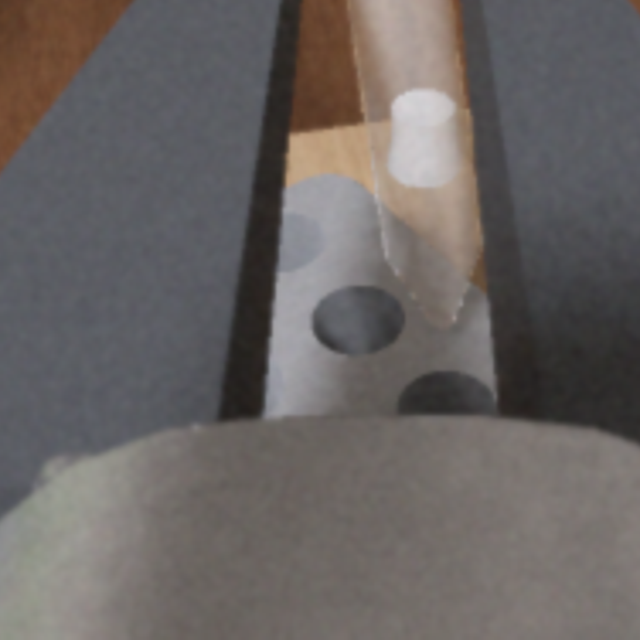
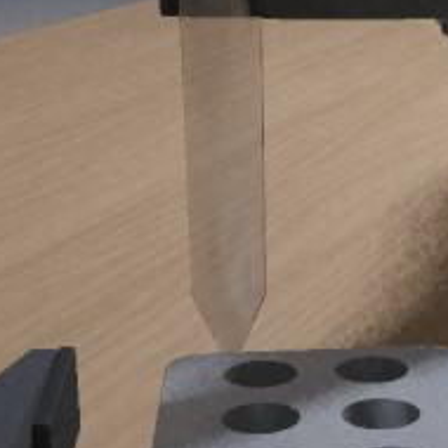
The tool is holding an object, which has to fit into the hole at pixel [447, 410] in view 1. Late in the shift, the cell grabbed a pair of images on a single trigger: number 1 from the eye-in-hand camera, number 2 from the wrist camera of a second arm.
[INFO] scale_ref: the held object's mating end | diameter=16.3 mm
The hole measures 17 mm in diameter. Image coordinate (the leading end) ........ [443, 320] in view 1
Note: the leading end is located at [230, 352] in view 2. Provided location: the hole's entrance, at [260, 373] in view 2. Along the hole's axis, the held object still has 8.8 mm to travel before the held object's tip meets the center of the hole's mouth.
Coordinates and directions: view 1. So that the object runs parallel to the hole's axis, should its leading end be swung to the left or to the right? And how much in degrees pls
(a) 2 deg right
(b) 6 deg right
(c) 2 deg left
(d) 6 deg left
d

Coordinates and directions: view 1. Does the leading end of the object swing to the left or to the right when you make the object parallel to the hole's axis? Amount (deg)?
6 deg left

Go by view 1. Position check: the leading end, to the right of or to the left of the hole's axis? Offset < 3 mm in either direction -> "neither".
neither

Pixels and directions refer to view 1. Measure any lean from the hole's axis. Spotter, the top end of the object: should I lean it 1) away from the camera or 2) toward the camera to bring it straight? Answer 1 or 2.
2

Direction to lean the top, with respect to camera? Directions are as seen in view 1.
Toward the camera.

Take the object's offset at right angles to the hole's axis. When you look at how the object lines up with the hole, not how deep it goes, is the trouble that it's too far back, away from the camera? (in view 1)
Yes

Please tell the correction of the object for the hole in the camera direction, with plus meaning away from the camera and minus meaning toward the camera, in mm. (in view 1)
-10.8 mm
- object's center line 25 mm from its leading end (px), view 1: [425, 192]
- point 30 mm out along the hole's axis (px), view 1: [445, 266]
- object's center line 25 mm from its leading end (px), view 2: [227, 249]
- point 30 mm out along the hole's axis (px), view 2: [255, 248]
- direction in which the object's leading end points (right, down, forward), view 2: [0.01, 0.88, 0.48]
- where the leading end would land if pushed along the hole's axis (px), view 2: [232, 389]
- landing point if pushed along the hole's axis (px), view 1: [443, 359]

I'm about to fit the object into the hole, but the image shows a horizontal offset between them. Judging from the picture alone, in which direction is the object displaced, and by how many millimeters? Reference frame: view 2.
Left, 6.5 mm.

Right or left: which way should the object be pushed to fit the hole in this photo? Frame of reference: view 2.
It should be pushed to the right.

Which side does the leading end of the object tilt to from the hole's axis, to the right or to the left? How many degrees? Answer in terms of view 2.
1 deg left
